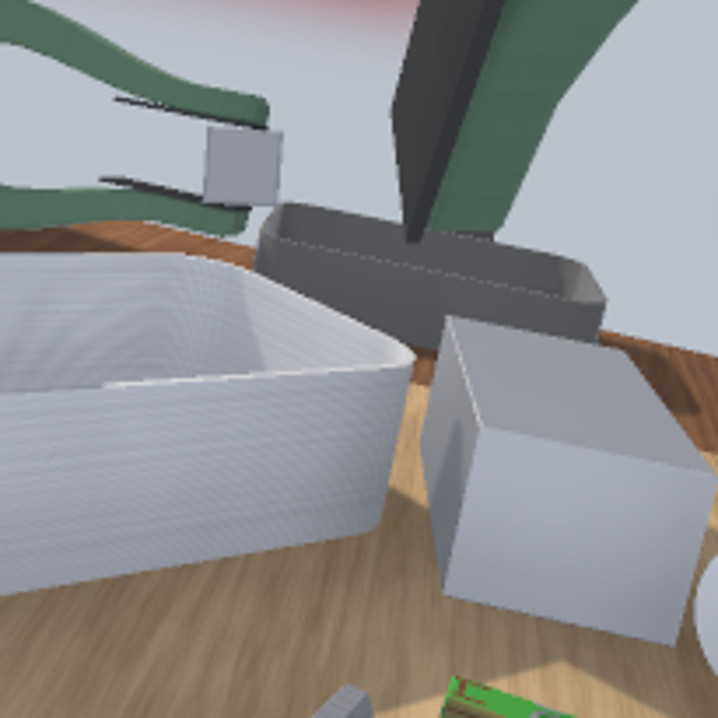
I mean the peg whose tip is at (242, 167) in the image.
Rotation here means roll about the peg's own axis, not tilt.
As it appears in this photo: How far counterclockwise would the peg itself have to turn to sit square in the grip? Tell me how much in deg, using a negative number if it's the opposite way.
-7

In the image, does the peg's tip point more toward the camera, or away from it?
toward
